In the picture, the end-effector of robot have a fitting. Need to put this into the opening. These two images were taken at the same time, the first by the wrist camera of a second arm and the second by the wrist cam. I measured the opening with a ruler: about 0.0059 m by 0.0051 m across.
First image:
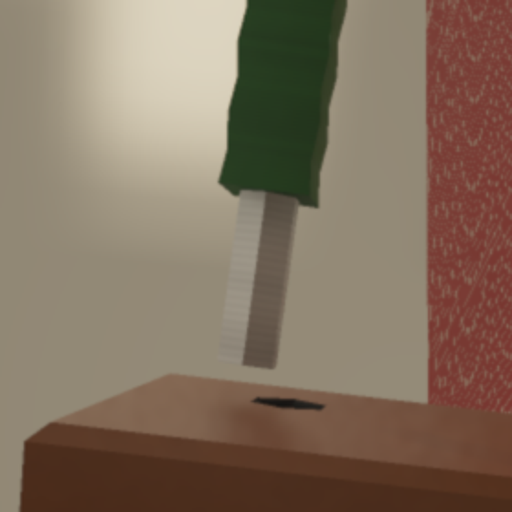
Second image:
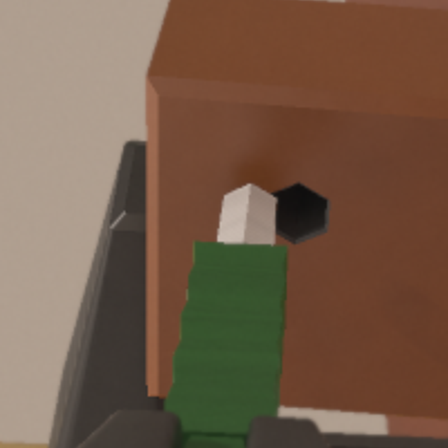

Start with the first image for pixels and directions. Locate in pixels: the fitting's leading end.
[246, 365]

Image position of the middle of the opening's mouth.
[289, 403]

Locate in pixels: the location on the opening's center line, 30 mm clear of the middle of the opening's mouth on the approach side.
[326, 20]

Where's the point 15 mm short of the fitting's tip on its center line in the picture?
[272, 182]

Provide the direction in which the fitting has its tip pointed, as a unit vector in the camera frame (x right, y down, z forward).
[-0.14, 0.99, 0.06]

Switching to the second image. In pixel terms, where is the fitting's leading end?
[250, 209]

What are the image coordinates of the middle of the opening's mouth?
[297, 213]

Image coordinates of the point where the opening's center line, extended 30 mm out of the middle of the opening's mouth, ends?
[270, 434]

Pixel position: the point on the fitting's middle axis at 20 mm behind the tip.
[235, 329]

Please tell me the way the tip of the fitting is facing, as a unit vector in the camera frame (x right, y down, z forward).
[0.02, -0.50, 0.87]

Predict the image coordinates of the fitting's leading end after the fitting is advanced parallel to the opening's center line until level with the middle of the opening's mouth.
[252, 193]

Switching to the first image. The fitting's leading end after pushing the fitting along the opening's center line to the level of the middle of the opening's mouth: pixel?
[244, 395]

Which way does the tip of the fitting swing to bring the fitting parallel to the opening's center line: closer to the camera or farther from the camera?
farther

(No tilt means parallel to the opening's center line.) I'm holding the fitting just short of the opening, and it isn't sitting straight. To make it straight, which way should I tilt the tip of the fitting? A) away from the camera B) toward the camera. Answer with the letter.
A

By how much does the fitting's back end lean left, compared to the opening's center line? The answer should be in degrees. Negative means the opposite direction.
-2

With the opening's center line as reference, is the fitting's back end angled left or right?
right

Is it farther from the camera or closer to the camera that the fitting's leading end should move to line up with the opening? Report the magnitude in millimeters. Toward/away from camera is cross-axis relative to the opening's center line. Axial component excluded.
2 mm closer

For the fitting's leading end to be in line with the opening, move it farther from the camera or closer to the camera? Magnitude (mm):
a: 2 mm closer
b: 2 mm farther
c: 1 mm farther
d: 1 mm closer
a

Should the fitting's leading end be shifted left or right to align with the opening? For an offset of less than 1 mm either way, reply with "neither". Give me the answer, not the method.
right

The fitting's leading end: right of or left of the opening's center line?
left

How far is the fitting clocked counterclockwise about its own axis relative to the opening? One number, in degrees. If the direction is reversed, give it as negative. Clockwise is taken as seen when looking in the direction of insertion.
1

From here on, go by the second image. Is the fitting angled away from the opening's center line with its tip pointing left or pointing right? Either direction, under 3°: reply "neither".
neither

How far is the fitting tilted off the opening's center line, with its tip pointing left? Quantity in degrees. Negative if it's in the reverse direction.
1
